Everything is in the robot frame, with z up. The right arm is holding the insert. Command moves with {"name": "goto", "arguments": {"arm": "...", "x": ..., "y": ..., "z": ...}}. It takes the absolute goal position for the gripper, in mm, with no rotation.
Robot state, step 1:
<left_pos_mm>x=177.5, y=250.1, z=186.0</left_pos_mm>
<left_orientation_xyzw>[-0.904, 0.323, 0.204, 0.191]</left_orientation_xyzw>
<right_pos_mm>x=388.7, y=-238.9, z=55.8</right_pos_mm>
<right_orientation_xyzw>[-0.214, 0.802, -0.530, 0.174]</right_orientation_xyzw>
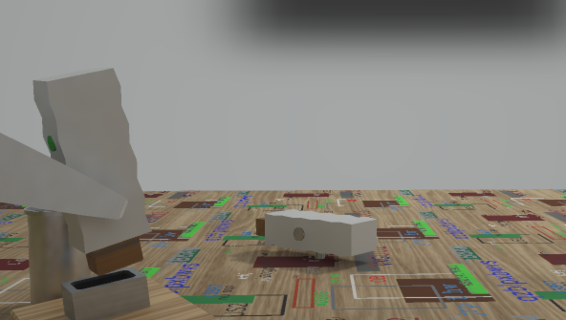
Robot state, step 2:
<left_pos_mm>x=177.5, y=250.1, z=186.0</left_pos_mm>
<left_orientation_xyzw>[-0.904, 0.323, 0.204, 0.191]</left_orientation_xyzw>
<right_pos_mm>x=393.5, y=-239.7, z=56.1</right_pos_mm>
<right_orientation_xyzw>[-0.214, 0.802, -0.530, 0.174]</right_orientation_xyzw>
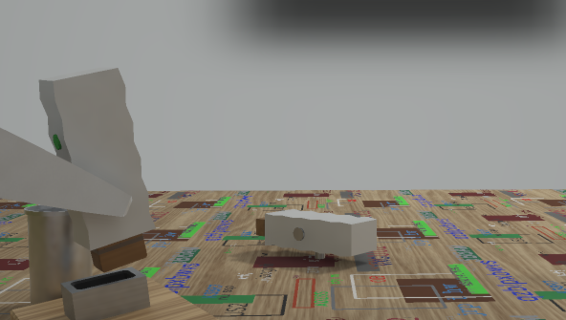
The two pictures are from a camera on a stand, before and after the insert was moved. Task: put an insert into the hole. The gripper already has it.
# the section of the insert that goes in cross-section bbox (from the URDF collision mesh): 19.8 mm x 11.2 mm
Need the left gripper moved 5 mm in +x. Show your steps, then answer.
Now at x=177.5, y=250.1, z=186.0
Move by x=5.0, y=0.0, z=0.0
x: 177.5 + 5.0 = 182.5
y: 250.1 + 0.0 = 250.1
z: 186.0 + 0.0 = 186.0
Final answer: {"name": "goto", "arguments": {"arm": "left", "x": 182.5, "y": 250.1, "z": 186.0}}

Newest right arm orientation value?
[-0.214, 0.802, -0.530, 0.174]
